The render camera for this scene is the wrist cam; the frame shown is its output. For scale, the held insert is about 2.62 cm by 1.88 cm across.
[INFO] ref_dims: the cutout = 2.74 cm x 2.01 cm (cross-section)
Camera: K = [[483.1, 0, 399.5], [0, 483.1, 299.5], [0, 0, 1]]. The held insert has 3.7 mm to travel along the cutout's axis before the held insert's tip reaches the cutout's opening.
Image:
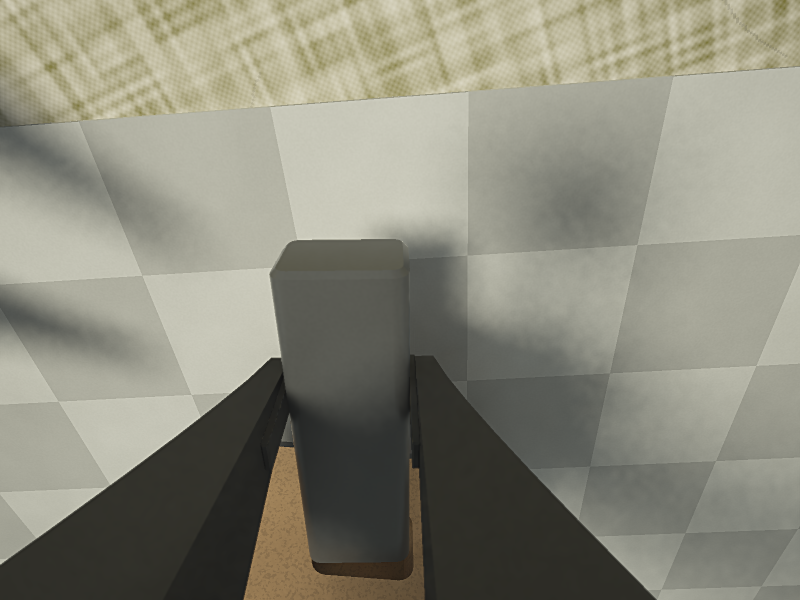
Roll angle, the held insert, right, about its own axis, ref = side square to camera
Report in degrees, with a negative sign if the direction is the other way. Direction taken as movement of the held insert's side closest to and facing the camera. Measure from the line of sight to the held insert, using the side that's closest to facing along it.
-7

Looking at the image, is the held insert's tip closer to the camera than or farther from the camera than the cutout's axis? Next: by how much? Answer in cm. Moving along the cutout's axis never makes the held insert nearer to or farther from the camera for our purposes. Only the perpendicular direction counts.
closer, 0.02 cm

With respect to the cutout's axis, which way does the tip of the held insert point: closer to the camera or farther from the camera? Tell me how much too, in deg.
closer, 5°

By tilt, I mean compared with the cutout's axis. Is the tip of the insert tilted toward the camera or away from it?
toward

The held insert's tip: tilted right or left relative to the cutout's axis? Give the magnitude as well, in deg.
right, 9°

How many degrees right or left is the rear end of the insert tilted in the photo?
9° left.
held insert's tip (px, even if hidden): (361, 533)
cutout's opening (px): (364, 540)
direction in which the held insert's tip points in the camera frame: [0.01, 0.89, 0.46]
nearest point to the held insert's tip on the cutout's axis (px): (365, 533)
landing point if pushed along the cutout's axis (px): (359, 540)
